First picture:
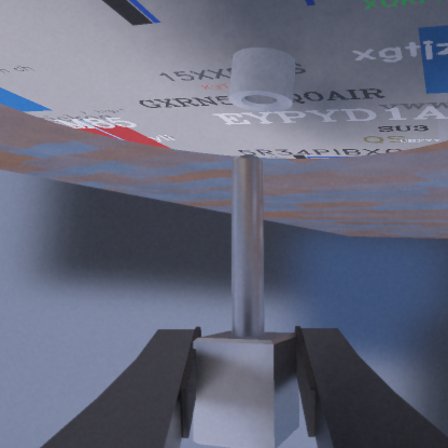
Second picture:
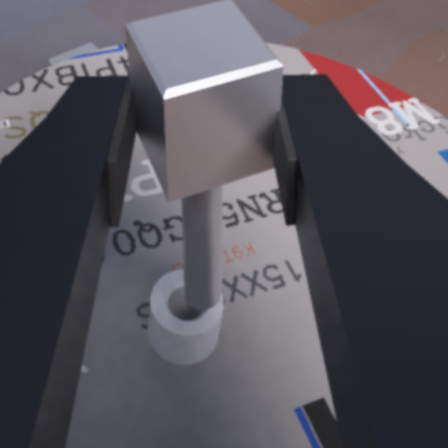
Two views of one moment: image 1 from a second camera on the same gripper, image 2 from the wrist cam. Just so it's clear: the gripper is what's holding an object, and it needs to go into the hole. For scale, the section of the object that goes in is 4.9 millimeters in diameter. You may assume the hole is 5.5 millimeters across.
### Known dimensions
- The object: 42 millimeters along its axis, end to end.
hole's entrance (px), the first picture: x=260, y=101
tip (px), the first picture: x=247, y=158
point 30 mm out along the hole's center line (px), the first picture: x=245, y=280
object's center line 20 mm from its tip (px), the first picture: x=247, y=288
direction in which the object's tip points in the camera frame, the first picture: [-0.01, -1.00, 0.07]
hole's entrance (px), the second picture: x=186, y=300
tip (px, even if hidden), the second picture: x=202, y=295
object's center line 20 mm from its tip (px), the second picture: x=202, y=190
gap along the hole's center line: 11.1 mm
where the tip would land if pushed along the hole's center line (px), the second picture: x=195, y=346
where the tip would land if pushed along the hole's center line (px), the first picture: x=253, y=86

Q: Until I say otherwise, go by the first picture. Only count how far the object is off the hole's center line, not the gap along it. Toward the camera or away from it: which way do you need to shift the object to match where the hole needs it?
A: Away

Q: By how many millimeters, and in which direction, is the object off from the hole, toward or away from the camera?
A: 6.8 mm toward the camera

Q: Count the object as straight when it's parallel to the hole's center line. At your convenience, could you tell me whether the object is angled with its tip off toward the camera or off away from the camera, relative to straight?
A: Away

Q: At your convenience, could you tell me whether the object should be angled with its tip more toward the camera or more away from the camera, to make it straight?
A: Toward

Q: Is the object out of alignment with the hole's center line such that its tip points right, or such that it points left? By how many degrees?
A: 5° left

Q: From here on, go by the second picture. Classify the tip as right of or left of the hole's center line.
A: right

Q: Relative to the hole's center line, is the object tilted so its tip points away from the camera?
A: yes
